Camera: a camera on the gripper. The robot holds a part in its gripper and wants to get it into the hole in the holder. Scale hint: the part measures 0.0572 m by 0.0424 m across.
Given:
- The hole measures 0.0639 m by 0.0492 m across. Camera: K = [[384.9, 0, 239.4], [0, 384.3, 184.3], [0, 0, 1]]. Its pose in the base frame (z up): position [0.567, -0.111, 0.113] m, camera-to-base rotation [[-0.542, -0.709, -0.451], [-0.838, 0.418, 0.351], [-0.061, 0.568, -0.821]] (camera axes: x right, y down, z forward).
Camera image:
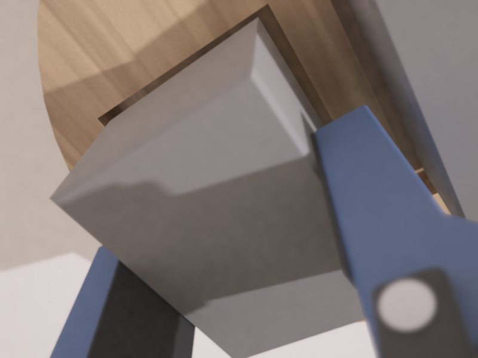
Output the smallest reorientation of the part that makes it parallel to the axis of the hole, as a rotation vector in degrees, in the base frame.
[0, 0, 0]
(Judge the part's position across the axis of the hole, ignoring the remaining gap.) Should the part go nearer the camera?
No
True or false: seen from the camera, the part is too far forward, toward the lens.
True
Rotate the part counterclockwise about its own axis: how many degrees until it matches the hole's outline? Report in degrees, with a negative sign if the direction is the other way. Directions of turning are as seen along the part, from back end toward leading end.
-1.3
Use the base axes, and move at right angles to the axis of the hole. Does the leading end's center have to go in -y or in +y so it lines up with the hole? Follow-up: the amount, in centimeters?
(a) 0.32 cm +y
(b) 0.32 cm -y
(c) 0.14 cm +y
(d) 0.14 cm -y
c
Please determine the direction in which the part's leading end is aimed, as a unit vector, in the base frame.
[0.00, 0.00, -1.00]
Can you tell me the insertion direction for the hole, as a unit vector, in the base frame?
[0.00, 0.00, -1.00]
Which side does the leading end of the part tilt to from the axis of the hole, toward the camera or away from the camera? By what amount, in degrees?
0.0 degrees
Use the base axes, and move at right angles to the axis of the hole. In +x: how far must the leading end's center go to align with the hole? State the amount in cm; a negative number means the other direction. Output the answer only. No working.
-0.22
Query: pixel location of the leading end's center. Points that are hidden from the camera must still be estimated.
(248,164)
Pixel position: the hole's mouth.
(249,169)
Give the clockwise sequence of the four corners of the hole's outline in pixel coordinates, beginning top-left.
(97,118), (267,3), (384,214), (237,273)
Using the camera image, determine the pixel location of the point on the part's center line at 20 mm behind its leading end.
(244,213)
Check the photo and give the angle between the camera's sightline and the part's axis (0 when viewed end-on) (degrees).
31.7
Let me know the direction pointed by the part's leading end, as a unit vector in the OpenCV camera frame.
[0.06, -0.57, 0.82]
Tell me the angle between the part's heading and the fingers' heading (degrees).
4.9
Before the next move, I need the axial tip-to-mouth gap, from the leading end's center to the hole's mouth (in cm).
0.20
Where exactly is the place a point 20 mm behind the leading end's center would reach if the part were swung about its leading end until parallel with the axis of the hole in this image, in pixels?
(244,213)
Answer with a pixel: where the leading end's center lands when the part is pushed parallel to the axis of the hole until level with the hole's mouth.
(249,160)
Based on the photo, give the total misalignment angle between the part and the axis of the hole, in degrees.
0.0
